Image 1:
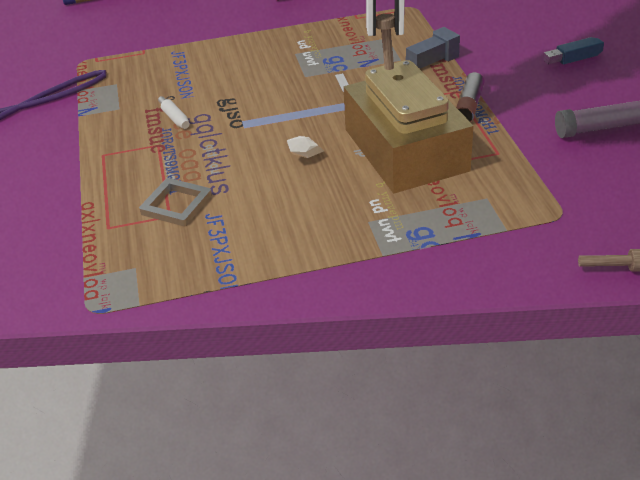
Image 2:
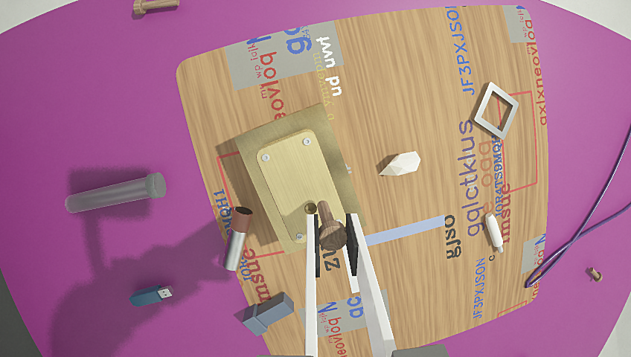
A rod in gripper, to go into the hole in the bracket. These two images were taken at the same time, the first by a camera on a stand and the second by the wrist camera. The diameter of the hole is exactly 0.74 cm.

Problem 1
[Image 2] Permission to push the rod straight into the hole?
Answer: No. Tilt the rod's rear end 3° left and 6° toward the camera, pivoting on its leading end. Shift the rod 6.8 mm left and 4.7 mm away from the camera. Then guide it straight in.
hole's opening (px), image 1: x=398, y=77
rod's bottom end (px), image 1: x=389, y=67
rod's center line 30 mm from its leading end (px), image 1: x=385, y=24
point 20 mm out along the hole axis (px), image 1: x=398, y=50
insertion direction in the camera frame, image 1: [0.06, 0.75, 0.65]
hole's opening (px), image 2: x=310, y=208
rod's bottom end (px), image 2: x=322, y=205
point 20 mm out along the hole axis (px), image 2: x=312, y=221
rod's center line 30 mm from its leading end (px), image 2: x=331, y=233
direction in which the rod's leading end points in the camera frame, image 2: [-0.12, -0.34, 0.93]
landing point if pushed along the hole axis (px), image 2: x=321, y=199
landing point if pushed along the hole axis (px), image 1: x=389, y=82

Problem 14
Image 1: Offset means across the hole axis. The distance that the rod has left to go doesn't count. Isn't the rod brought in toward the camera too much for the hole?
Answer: Yes

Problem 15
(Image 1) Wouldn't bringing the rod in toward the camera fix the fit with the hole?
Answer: No
